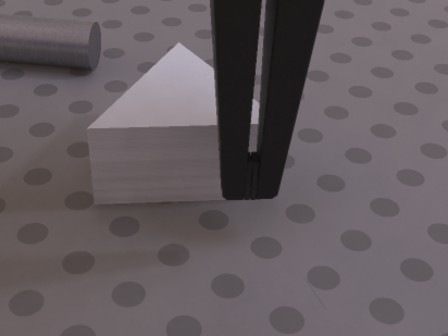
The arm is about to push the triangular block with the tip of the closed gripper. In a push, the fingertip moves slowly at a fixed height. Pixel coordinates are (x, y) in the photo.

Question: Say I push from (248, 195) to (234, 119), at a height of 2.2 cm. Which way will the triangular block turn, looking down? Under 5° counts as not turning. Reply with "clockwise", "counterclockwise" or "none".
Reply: counterclockwise

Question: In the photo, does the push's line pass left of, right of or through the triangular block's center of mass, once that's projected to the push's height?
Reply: Right of it

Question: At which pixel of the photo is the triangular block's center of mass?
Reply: (184, 132)
